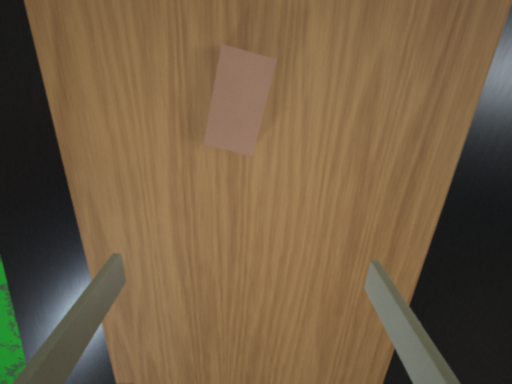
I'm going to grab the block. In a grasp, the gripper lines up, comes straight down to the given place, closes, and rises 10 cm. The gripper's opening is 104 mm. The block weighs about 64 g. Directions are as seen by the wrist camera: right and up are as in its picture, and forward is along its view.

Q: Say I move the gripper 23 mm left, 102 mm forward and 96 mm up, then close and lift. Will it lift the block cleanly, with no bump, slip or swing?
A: Yes.
